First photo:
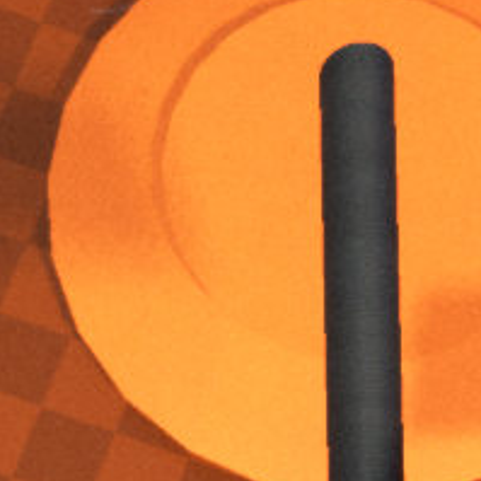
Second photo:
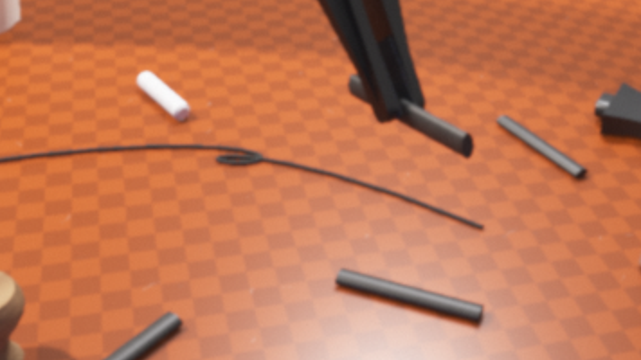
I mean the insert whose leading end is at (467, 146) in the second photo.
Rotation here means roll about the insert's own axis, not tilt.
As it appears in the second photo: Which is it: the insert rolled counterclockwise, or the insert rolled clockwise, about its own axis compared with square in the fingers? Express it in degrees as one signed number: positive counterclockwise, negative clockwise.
8.0
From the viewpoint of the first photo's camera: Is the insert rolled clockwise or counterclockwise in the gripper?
Clockwise
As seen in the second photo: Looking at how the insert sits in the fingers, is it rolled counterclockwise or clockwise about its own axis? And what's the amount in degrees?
Counterclockwise, 8.0 degrees
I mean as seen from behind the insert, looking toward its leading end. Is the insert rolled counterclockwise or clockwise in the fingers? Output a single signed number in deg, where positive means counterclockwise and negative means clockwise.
-8.0
